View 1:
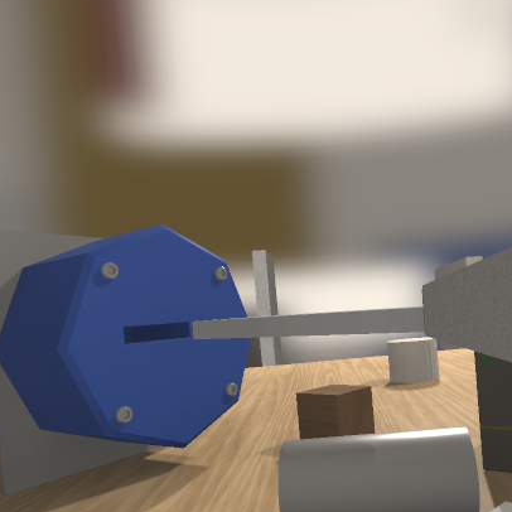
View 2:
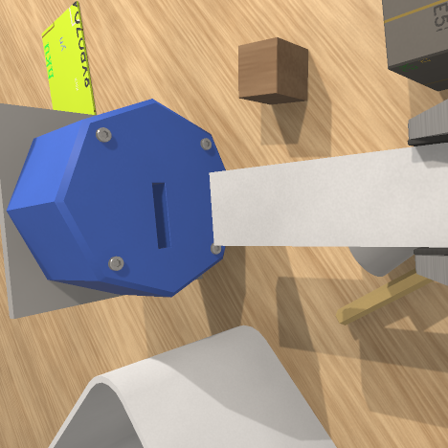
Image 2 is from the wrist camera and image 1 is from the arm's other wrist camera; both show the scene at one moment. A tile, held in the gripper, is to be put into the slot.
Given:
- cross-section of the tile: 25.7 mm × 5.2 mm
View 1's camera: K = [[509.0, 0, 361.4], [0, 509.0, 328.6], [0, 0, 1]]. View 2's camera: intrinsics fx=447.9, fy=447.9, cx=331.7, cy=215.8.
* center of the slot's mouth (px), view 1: (159, 332)
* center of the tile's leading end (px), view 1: (226, 327)
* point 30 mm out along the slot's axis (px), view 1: (220, 327)
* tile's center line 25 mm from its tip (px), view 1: (286, 324)
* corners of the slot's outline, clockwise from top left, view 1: (123, 327), (189, 322), (190, 337), (125, 344)
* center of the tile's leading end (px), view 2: (217, 209)
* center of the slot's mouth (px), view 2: (161, 215)
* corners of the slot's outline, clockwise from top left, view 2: (152, 182), (164, 182), (171, 247), (158, 248)
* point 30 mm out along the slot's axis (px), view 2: (211, 209)
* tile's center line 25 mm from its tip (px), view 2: (269, 205)
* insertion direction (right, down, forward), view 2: [-0.82, 0.07, 0.57]
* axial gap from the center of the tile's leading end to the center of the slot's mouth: 32.8 mm
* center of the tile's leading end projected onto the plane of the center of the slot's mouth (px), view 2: (161, 215)
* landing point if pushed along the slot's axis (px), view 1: (159, 332)
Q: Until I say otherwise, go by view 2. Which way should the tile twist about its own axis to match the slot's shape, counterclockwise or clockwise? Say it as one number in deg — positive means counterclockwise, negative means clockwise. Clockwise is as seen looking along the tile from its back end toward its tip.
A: 0.0
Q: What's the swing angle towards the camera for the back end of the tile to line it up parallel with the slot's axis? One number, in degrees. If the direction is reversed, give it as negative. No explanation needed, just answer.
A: 0.9
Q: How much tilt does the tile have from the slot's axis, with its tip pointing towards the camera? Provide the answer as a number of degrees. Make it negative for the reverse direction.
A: 0.9
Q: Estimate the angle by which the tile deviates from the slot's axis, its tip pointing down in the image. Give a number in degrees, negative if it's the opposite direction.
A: -2.3
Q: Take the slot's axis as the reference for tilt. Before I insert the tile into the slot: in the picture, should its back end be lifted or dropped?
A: Lifted
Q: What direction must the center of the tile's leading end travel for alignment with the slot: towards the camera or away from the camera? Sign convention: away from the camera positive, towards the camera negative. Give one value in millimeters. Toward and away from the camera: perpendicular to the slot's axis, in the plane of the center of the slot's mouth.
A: 0.0
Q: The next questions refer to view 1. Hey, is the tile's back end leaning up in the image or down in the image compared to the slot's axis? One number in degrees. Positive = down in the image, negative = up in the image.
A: 1.1
